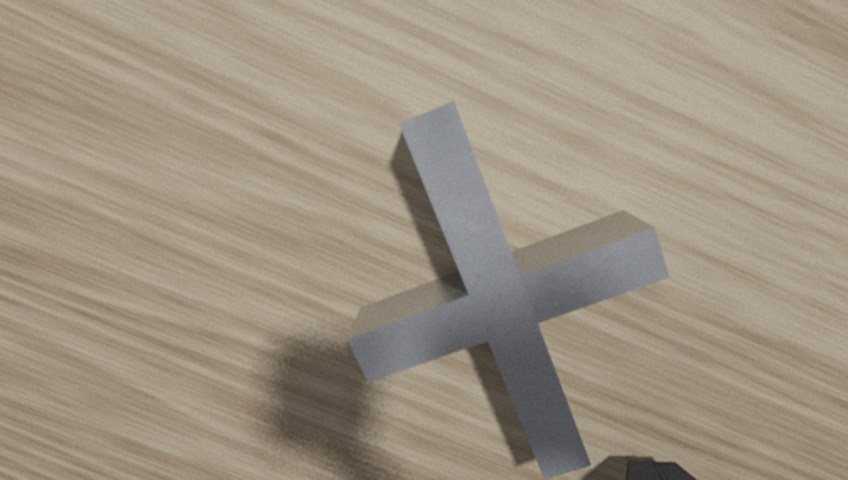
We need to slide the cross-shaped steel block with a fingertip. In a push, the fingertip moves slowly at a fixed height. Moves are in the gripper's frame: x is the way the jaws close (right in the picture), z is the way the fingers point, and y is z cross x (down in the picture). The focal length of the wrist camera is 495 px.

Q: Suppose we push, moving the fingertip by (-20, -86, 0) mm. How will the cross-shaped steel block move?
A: It slides, and turns counterclockwise by about 30° (seen from above).
